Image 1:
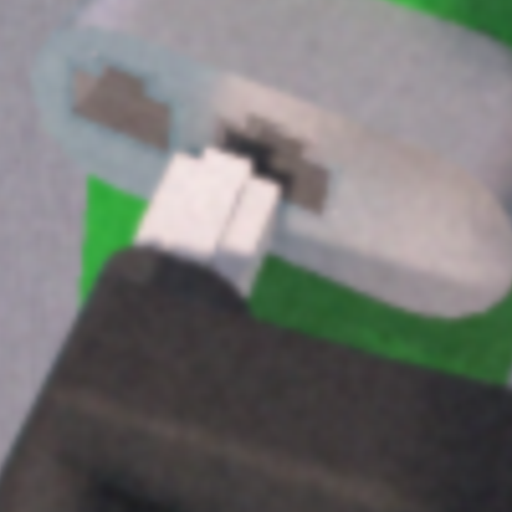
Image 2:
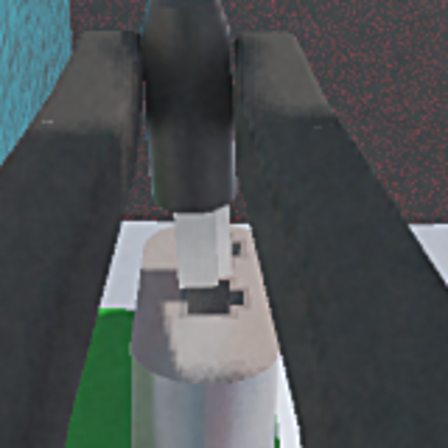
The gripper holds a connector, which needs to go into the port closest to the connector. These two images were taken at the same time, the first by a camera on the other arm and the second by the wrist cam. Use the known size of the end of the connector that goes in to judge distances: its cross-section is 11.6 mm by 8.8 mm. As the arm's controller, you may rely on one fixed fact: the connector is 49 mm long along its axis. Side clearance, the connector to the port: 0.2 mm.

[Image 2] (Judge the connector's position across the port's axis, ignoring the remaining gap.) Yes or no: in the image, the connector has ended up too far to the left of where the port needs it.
Yes
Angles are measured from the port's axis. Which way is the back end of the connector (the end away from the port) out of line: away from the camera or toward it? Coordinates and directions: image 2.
Toward it
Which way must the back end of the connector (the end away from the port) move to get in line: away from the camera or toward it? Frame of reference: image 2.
Away from the camera
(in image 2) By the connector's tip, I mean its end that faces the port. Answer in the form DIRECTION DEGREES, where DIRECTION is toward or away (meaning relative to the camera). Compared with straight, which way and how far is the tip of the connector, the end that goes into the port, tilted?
away 4.8
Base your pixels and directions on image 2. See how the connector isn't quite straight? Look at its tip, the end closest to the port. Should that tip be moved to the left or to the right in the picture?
Left
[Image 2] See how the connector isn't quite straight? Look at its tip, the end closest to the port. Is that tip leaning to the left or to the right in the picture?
Right
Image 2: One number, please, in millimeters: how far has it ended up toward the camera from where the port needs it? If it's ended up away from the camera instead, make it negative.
-4.1 mm
